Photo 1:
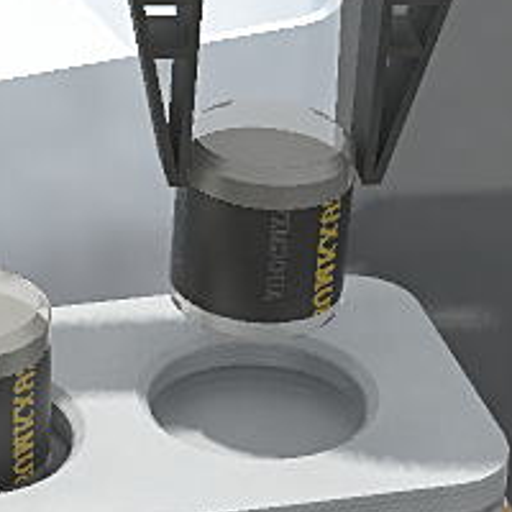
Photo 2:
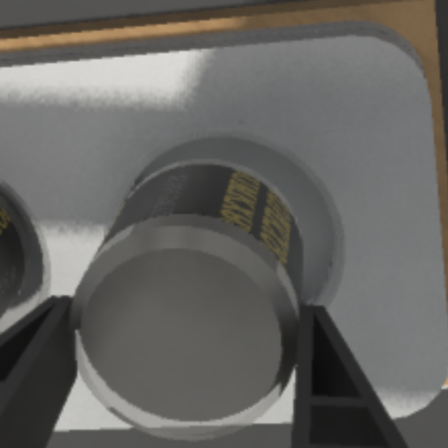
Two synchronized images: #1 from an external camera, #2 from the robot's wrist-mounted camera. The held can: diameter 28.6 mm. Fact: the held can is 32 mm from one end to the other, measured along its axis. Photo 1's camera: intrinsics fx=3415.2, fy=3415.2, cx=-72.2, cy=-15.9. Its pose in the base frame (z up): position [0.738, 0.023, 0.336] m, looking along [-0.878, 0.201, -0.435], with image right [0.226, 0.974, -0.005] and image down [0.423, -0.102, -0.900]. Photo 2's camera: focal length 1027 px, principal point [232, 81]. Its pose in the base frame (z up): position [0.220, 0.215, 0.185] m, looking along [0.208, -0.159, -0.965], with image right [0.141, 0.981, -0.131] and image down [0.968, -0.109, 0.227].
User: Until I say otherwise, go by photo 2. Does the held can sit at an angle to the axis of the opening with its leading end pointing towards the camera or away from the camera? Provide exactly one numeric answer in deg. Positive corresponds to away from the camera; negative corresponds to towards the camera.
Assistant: 1
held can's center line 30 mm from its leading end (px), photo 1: [267, 143]
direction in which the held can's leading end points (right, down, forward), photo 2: [0.09, -0.22, 0.97]
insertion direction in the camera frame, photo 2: [0.13, -0.23, 0.97]

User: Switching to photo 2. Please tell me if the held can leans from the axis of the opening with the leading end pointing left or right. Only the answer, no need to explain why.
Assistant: left
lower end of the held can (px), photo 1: [253, 304]
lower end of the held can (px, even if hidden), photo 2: [209, 245]
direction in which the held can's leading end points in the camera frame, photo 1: [-0.04, 0.91, 0.42]

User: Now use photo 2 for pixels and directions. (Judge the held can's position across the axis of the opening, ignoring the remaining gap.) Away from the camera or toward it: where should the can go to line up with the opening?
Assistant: Away from it

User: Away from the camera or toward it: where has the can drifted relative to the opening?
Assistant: Toward it
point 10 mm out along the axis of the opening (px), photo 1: [259, 340]
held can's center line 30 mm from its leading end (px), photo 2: [182, 335]
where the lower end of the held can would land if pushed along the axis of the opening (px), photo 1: [250, 373]
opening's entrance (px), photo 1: [257, 391]
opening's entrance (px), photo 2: [223, 246]
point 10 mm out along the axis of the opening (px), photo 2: [214, 271]

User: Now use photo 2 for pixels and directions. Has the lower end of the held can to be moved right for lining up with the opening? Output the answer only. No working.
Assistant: yes

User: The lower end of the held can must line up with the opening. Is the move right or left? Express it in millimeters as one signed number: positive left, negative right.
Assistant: -2.1
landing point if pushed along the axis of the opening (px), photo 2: [222, 213]
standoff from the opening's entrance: 13.5 mm

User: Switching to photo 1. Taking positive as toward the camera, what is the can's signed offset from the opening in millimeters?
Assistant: -5.6 mm

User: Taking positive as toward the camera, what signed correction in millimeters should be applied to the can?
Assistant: +5.6 mm
